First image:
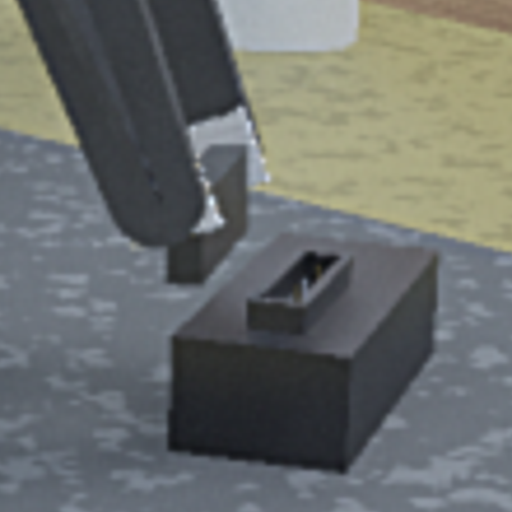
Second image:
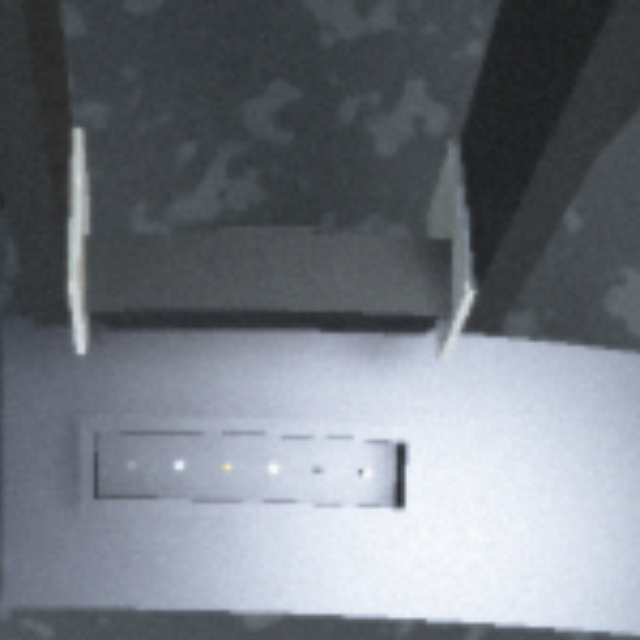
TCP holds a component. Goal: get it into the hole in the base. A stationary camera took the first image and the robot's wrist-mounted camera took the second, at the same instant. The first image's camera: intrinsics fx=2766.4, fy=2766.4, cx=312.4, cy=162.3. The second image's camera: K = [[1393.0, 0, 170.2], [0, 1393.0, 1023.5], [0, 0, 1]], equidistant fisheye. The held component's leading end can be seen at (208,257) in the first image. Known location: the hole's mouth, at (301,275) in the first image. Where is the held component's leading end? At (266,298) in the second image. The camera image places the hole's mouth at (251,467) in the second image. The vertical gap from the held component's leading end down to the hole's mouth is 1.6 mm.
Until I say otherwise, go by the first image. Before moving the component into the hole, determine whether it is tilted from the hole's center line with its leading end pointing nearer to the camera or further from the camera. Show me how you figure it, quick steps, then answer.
If it were straight, the component would be seen about 74° from end-on
It's seen about 71° from end-on
Its back end leans 74 - 71 = 3° nearer to the camera, so its leading end points further from the camera
Answer: Further

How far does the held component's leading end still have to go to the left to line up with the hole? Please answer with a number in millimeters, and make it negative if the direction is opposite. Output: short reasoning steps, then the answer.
Leading end at (208,257), hole at (301,275)
Gap along the axis ≈ 1.6 mm
Pushed straight in, it lands at (207,263)
Its miss has a component of 94.4 px to the left
Scale that way ≈ 4.54 px/mm
Offset = 94.4 / 4.54 = 20.8 mm
Answer: -20.8

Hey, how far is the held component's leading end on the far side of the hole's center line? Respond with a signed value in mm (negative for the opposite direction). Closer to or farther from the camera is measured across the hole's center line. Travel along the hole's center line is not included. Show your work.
Leading end at (208,257), hole at (301,275)
Gap along the axis ≈ 1.6 mm
Pushed straight in, it lands at (207,263)
Its miss has a component of 8.7 px further from the camera
Scale that way ≈ 1.26 px/mm
Offset = 8.7 / 1.26 = 6.9 mm
Answer: 6.9

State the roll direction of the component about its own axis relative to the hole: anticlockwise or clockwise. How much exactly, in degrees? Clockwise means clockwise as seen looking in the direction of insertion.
Anticlockwise, 1 degree
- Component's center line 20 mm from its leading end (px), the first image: (206,170)
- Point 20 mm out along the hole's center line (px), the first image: (305,187)
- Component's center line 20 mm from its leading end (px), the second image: (267,271)
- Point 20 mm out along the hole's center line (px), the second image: (261,467)
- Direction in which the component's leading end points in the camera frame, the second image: [0.07, -0.36, 0.93]
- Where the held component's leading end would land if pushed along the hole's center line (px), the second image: (266,299)

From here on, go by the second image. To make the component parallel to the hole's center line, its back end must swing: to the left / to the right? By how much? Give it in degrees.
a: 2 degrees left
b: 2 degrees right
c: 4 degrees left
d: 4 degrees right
d
